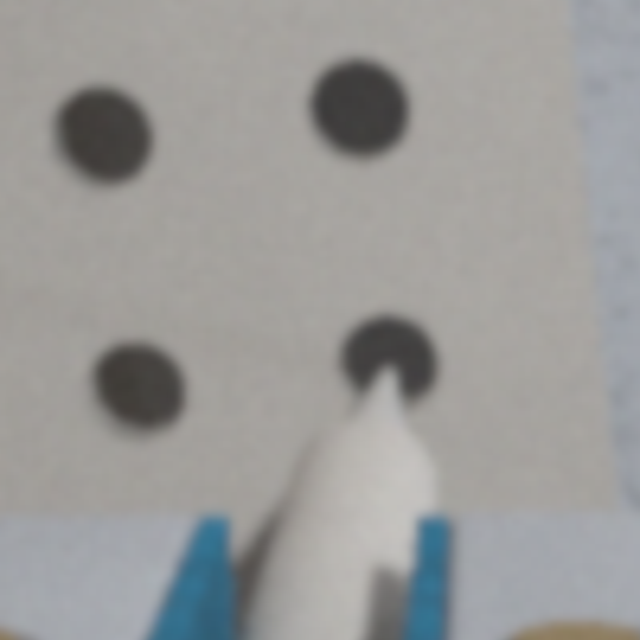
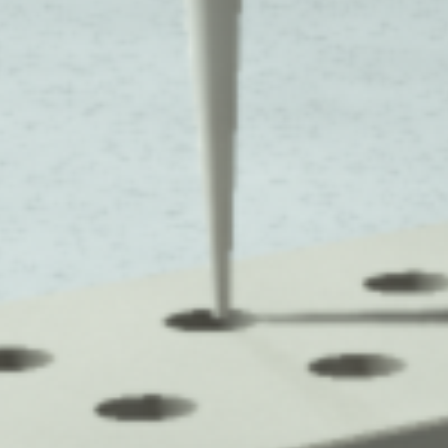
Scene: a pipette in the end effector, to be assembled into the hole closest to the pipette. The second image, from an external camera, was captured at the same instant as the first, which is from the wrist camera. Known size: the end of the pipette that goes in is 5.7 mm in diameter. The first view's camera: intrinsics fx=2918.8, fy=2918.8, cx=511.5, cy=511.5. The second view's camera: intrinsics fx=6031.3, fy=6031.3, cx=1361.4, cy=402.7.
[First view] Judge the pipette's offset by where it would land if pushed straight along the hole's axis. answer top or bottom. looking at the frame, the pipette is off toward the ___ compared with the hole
bottom
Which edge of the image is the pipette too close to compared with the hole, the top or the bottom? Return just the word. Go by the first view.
bottom
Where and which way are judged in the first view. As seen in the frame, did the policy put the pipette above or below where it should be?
Below
